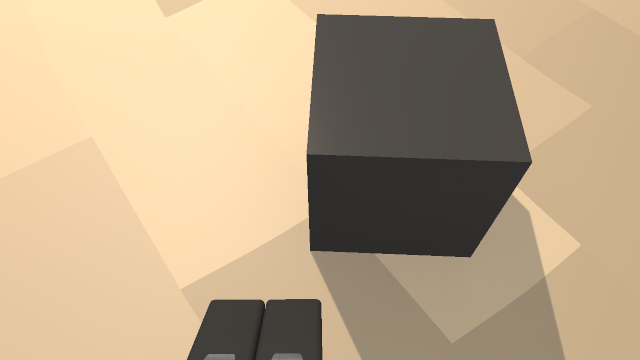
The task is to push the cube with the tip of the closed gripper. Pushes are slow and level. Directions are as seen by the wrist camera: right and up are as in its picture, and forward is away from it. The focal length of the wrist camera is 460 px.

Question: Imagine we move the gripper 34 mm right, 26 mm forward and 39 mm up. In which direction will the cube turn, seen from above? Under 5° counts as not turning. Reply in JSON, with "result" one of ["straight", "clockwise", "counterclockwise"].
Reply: {"result": "straight"}

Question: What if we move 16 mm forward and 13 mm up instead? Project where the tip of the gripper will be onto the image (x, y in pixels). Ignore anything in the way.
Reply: [274, 238]
